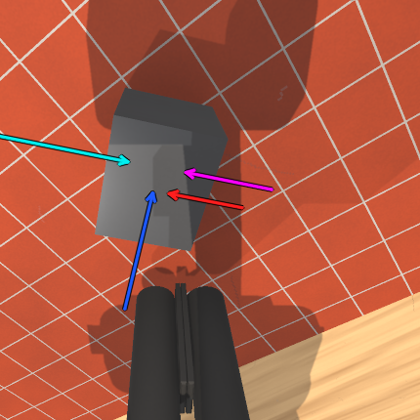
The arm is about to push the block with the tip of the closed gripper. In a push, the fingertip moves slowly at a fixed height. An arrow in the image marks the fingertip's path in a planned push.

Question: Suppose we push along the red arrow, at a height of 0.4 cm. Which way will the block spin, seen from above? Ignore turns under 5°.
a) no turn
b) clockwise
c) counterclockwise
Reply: b
